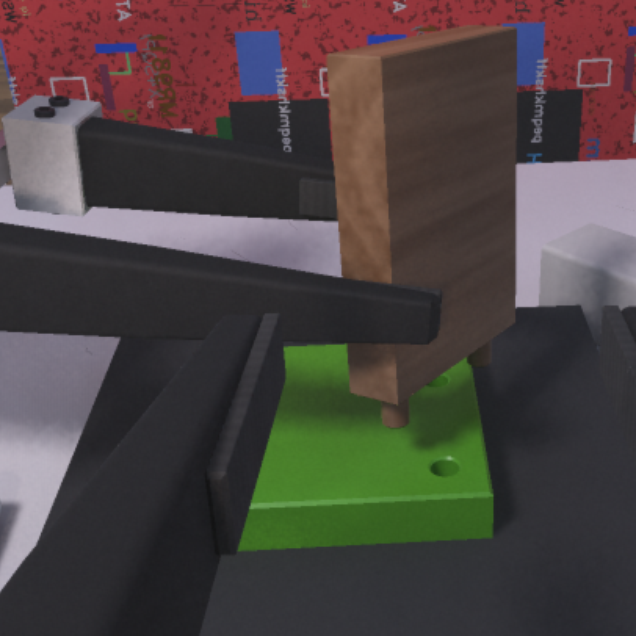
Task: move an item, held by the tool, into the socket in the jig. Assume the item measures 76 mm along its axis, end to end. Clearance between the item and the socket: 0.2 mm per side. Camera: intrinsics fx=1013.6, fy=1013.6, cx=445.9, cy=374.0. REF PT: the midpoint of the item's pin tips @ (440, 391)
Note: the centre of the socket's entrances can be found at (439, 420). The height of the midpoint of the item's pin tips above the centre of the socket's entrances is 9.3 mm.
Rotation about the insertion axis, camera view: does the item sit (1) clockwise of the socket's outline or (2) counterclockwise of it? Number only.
1
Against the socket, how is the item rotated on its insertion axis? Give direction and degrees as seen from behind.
Clockwise 35°
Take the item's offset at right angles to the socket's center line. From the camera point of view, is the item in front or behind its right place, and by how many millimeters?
In front, 2.3 mm
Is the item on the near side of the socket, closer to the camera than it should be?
Yes
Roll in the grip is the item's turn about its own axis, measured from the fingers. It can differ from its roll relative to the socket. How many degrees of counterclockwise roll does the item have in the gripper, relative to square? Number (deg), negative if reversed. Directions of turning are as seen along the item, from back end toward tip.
-26
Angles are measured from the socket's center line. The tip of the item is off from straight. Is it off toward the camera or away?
toward
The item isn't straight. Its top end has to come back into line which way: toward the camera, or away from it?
toward
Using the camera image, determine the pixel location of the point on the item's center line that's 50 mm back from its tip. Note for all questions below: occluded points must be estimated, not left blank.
(433, 171)
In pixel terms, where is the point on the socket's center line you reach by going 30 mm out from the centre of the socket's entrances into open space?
(438, 306)
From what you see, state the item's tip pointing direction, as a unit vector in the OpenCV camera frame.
[0.02, 0.91, 0.42]
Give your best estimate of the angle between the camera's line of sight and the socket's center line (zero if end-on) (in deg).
55°
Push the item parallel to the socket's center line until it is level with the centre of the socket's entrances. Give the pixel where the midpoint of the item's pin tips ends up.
(440, 425)
